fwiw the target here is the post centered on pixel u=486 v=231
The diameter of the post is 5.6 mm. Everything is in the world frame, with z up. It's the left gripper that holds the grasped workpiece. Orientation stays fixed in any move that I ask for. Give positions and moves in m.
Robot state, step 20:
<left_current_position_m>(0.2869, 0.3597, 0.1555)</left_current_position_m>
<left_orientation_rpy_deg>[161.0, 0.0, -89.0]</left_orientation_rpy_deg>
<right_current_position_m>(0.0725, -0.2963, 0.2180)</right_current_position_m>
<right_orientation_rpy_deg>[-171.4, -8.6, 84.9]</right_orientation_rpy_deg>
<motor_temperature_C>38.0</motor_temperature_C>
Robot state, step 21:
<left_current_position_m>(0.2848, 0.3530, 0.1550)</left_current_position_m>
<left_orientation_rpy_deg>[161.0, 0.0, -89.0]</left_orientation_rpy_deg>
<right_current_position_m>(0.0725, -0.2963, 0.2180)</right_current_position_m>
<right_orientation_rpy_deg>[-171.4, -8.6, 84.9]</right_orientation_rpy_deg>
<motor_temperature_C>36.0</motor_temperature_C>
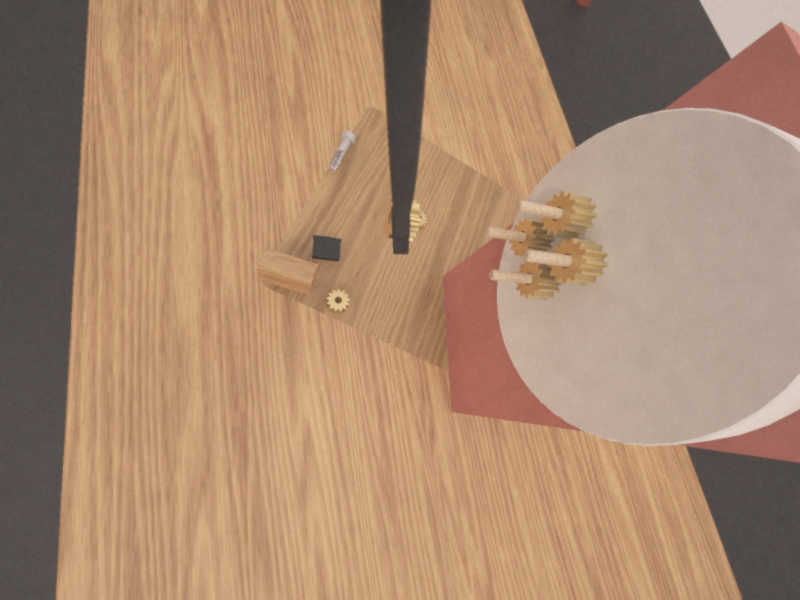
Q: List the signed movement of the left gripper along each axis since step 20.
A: (-0.0021, -0.0067, -0.0005)
